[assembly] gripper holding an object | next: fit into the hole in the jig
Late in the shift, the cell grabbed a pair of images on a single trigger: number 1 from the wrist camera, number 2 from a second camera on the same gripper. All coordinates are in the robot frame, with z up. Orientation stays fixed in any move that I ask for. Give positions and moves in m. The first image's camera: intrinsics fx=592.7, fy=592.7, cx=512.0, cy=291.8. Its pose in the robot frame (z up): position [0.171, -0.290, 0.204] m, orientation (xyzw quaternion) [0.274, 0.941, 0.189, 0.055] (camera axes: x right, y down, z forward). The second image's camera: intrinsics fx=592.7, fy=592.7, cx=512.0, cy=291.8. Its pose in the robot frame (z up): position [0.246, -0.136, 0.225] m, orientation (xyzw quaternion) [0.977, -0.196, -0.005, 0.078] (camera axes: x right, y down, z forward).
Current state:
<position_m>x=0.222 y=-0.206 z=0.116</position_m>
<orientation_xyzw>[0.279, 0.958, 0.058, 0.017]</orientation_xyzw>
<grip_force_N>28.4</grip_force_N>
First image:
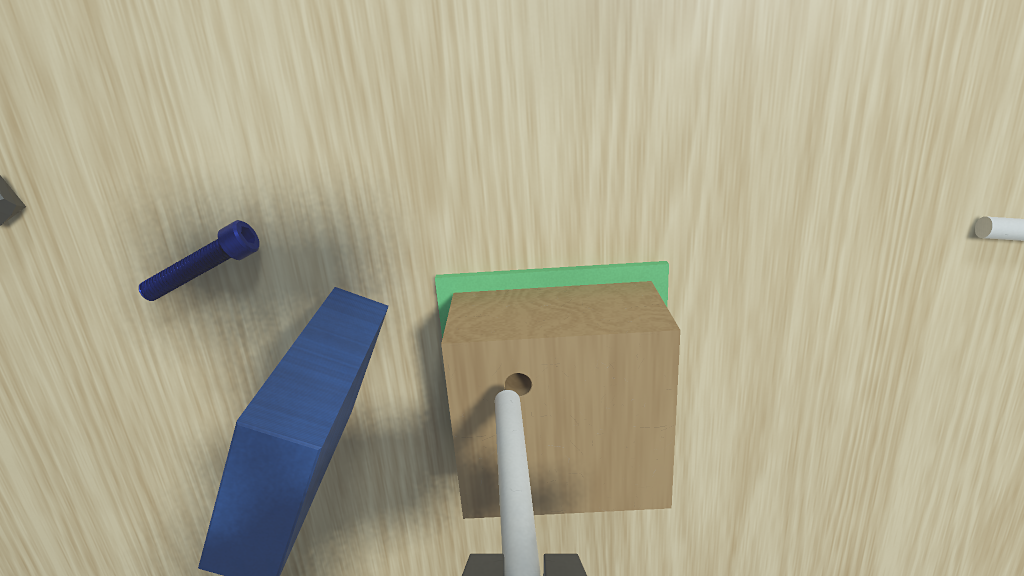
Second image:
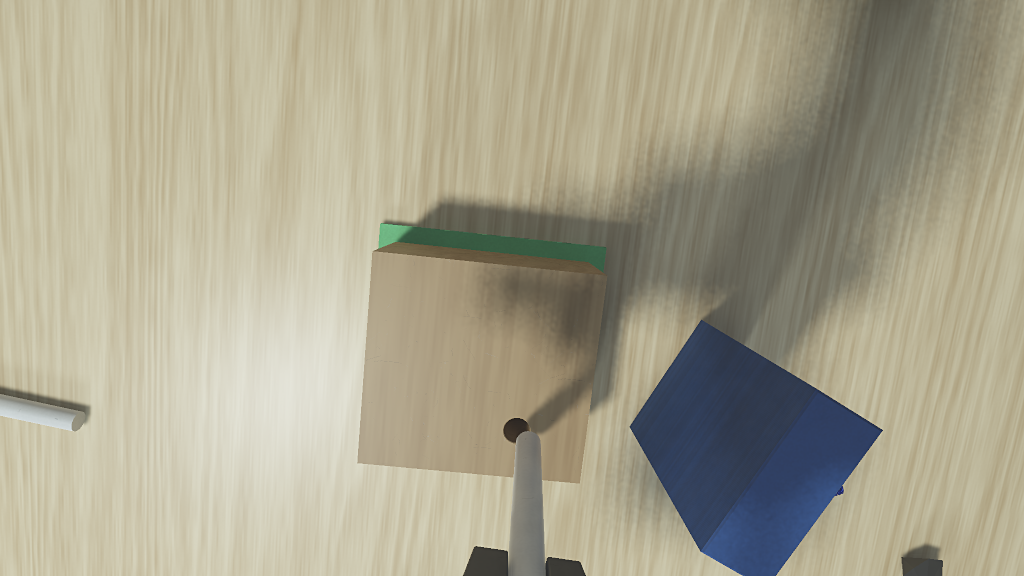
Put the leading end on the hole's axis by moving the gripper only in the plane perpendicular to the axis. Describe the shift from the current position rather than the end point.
x=-0.003 y=0.002 z=0.000
